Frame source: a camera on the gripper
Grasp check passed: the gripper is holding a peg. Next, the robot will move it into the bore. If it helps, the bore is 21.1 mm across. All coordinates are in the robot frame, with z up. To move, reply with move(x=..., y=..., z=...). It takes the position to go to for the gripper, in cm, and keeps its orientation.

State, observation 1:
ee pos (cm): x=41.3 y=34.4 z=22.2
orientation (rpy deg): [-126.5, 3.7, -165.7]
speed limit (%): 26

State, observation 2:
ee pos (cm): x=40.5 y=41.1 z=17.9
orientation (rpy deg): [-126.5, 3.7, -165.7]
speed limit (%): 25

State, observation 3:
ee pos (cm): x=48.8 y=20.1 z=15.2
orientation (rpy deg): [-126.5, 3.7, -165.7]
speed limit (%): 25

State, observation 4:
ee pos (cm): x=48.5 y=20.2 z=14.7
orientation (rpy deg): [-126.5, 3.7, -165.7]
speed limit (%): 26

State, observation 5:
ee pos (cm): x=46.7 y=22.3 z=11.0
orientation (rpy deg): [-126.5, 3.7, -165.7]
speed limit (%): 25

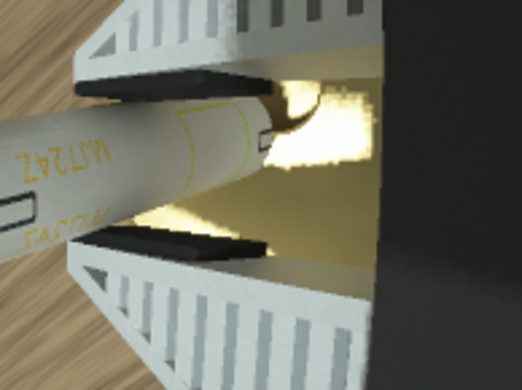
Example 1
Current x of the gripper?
46.7 cm
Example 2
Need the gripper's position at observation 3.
x=48.8 y=20.1 z=15.2
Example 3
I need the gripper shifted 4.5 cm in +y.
move(x=46.7, y=26.8, z=11.0)
